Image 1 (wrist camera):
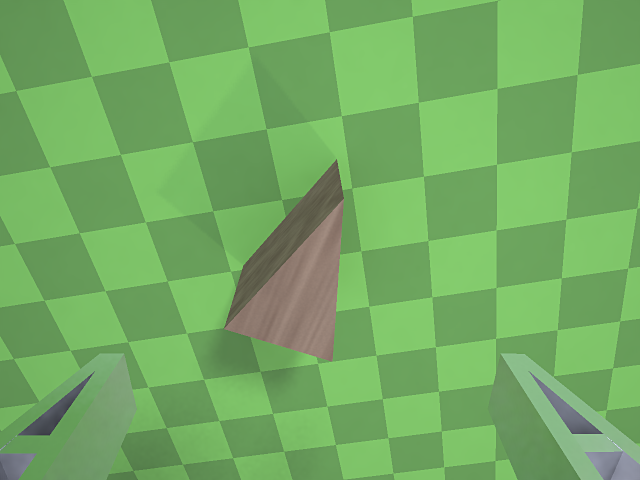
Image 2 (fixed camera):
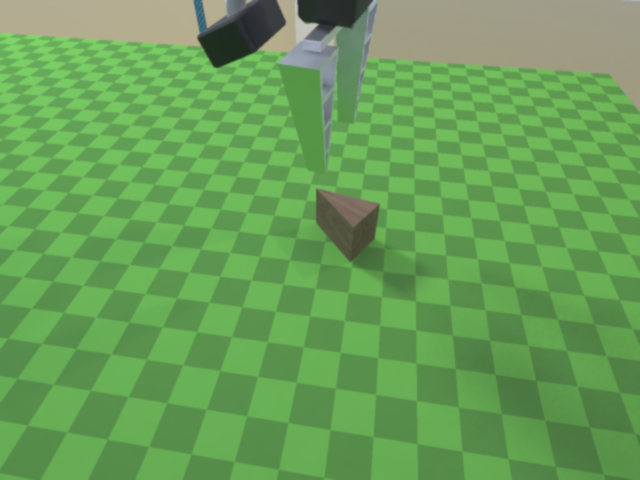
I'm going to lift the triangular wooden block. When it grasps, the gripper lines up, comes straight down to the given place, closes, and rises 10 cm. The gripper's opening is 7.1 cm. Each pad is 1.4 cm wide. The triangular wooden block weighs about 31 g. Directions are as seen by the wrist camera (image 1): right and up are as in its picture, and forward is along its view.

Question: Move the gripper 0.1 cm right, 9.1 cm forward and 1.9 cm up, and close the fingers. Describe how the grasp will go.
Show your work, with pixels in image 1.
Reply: Open fingertips: (232, 261) and (407, 261)
Their height above the table: 1.0 cm
Way in: clear.
The fingers overlap it by 3.5 cm from their tips.
Width at the pads: 3.5 cm
Once gripped, the pads press on it about 20° from head-on.
Weight: about 31 g
Center of mass: (300, 268), 0.6 cm horizontally from the middle of where it's gripped
The pads can hold that.
Answer: It's held firmly, and lifts cleanly.

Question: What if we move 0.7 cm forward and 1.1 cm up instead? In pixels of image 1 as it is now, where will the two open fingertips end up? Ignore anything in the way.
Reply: (145, 318) and (480, 319)

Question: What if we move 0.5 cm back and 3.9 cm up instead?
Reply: (119, 176) and (503, 178)

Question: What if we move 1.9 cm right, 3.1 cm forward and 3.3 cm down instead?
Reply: (252, 467) and (518, 466)

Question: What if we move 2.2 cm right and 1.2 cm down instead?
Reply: (243, 444) and (605, 444)
